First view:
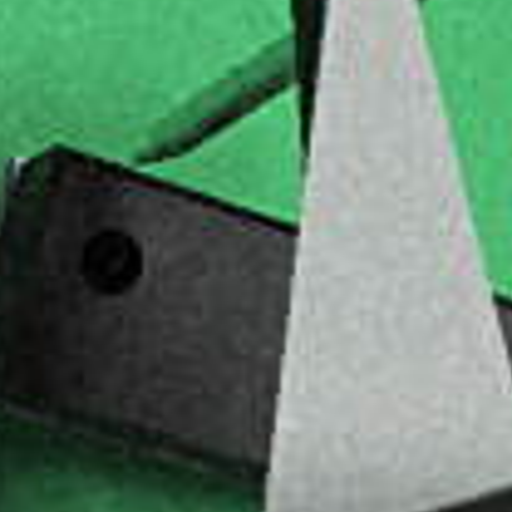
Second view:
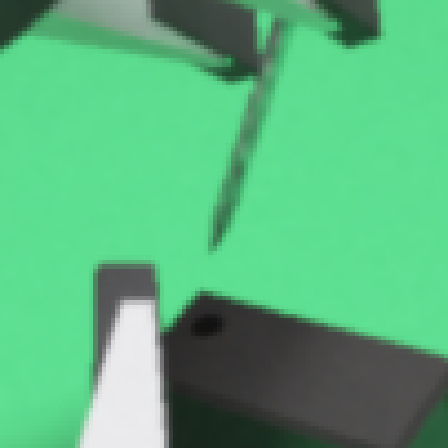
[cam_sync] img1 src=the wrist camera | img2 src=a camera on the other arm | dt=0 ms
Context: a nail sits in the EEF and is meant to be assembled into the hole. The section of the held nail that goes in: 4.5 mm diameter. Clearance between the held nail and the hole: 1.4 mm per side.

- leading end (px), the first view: (134, 162)
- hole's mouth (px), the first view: (111, 261)
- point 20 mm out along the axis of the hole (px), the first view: (155, 254)
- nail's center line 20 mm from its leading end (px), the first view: (250, 85)
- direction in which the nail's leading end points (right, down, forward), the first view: [-0.60, 0.45, 0.66]
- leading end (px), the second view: (211, 253)
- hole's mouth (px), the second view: (207, 325)
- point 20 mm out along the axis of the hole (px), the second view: (186, 247)
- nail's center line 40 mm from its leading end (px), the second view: (270, 66)
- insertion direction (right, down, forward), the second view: [0.24, 0.73, 0.64]
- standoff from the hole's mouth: 10.4 mm
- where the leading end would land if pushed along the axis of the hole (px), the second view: (220, 293)
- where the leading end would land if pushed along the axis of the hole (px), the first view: (112, 171)
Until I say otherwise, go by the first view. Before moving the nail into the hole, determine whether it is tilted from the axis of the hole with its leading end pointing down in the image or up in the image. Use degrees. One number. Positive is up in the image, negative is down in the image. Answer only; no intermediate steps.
-18
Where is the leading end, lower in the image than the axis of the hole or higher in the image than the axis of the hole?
higher
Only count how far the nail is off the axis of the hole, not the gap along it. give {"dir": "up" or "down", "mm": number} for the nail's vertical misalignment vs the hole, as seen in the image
{"dir": "up", "mm": 10.0}
